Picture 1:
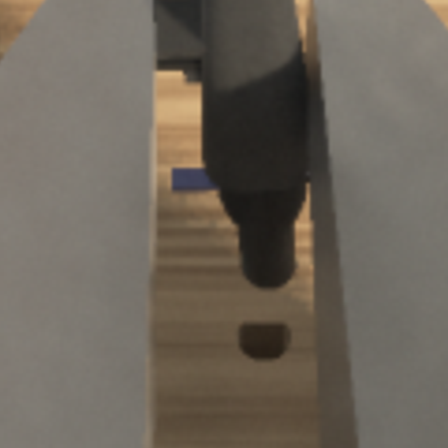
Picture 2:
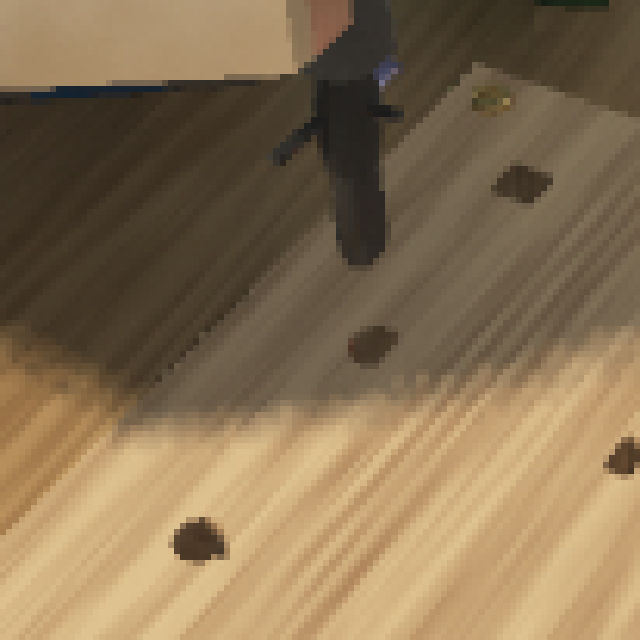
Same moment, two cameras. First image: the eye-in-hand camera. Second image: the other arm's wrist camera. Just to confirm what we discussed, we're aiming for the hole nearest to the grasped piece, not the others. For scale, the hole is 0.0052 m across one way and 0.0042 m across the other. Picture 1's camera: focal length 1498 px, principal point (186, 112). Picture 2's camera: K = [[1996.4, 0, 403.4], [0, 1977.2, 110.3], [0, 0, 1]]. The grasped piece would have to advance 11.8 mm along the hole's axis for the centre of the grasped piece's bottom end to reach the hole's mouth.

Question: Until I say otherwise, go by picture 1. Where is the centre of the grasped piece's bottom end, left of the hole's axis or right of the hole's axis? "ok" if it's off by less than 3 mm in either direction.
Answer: ok

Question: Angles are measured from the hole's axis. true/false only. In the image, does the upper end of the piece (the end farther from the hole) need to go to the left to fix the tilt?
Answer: false

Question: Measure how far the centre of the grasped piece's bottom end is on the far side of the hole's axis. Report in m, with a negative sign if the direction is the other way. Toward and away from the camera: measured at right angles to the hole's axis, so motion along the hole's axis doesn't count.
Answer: 0.0001

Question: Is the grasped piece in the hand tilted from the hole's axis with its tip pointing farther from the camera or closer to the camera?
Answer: Farther

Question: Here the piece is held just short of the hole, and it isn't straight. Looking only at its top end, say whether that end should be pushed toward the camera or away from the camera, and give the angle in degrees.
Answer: Away from the camera, 5°

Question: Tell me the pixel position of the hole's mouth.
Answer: (264, 336)

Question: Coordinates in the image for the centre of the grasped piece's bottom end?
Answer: (269, 271)

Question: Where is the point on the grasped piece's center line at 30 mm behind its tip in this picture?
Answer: (254, 85)

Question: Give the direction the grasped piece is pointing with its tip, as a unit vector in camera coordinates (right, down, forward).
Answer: [0.08, 0.54, 0.84]

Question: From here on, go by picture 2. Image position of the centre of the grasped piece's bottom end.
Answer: (365, 256)

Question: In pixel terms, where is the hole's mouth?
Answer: (375, 346)

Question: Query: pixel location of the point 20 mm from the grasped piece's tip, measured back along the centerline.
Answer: (342, 71)

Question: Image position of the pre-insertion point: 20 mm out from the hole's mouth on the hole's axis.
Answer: (356, 189)

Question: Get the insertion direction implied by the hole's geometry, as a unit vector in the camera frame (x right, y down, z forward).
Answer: [0.07, 0.78, 0.63]

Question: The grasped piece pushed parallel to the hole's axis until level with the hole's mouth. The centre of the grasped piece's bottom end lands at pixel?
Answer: (376, 346)

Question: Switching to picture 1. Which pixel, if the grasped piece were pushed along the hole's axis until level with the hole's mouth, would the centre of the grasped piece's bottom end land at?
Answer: (263, 335)
